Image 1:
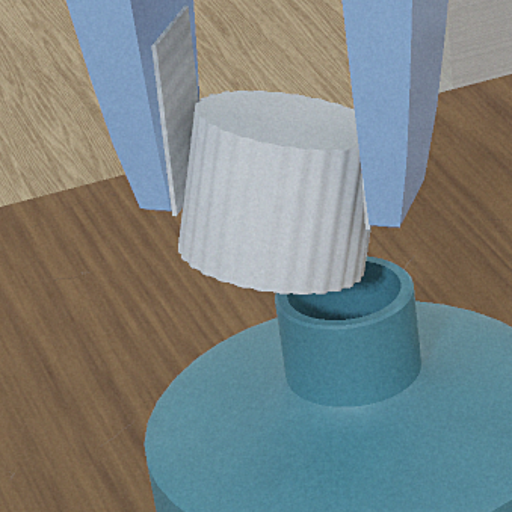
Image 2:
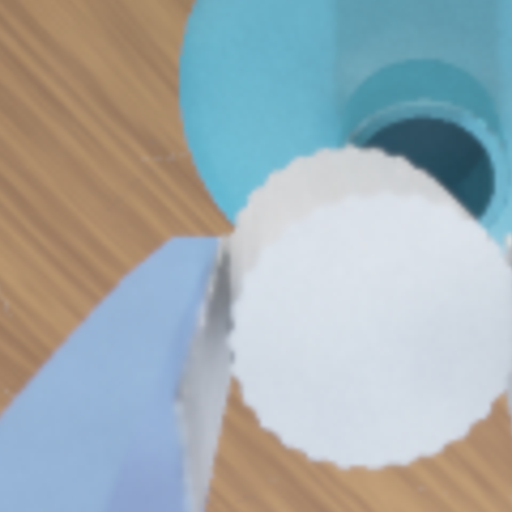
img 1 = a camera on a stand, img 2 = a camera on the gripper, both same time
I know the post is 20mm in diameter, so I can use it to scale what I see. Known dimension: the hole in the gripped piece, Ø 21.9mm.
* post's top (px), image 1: (344,289)
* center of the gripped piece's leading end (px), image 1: (271,259)
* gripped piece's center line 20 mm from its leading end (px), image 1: (290,122)
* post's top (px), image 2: (422,183)
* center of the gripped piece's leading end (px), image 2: (347,264)
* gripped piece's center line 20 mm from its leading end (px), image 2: (378,333)
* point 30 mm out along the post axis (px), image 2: (430,344)
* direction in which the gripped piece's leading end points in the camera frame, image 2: [-0.16, -0.27, 0.95]
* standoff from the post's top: 8.1 mm
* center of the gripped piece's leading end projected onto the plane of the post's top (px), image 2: (350,227)
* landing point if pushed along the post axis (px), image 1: (278,308)
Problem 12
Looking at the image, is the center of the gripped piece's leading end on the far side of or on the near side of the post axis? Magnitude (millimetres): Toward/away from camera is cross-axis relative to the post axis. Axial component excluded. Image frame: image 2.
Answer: far side, 5.9 mm
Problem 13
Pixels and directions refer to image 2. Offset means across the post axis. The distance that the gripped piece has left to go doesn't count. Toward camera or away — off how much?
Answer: 5.9 mm away from the camera.
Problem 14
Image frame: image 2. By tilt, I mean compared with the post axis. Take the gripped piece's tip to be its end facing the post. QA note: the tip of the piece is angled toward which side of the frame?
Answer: Left
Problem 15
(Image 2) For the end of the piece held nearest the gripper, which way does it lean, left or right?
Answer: right
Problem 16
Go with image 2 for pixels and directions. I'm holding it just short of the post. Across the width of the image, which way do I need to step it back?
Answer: To the right.
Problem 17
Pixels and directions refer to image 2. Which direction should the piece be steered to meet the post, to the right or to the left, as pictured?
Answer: It should be steered to the right.
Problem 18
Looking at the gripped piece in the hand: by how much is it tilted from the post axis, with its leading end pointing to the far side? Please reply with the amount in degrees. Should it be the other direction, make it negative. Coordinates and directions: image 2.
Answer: +14
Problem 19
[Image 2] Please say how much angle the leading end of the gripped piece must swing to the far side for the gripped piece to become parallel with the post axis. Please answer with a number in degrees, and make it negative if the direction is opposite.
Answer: -14
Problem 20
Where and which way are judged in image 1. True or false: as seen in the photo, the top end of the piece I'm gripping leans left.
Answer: False
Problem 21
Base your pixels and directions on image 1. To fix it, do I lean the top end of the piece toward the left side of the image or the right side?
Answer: Left side
